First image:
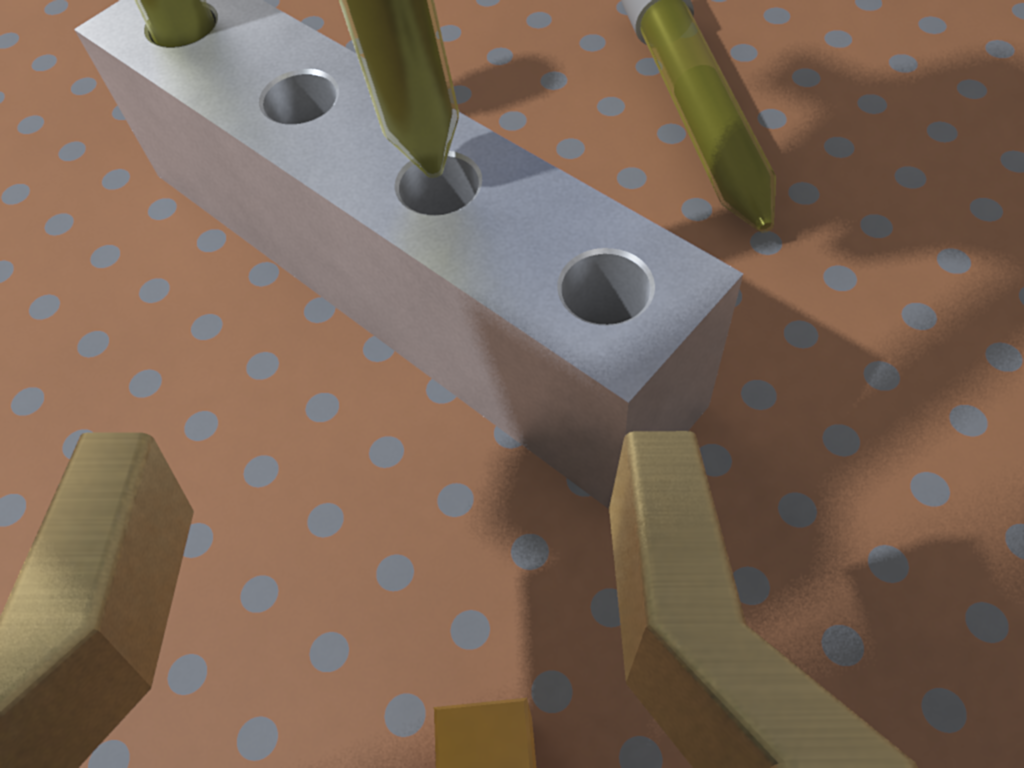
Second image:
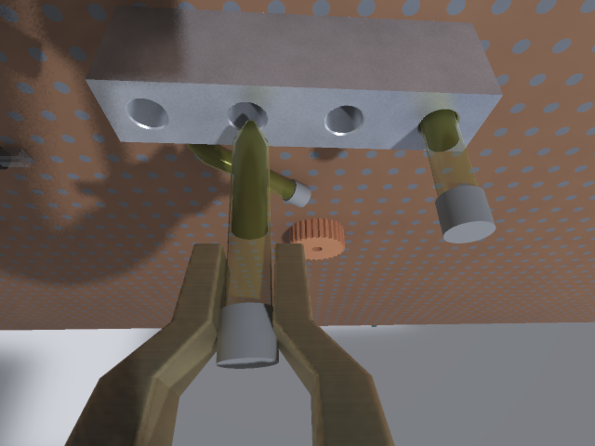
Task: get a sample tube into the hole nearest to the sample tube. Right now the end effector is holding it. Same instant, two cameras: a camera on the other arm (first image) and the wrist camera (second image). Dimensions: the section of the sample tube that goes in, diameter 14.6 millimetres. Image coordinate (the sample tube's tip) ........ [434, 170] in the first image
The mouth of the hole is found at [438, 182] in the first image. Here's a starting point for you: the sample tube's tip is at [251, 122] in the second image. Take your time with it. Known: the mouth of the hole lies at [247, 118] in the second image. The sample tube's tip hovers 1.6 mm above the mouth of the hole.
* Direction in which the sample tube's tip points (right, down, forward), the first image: [0.12, 0.52, 0.85]
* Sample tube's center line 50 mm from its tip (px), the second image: [249, 223]
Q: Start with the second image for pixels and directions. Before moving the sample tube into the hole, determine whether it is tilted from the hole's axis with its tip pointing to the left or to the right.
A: Left
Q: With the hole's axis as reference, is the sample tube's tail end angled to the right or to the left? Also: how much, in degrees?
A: Right, 2°
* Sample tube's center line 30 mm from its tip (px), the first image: [398, 42]
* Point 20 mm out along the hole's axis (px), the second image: [244, 154]
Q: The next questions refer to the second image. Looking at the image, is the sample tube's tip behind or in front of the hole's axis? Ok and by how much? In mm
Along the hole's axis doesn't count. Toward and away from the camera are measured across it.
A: Behind, 0.6 mm
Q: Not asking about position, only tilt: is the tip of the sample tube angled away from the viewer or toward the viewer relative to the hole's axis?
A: Away
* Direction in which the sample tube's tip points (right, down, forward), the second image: [-0.06, -0.86, 0.51]
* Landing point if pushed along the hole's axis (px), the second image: [251, 119]
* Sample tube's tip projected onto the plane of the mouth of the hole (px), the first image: [435, 176]
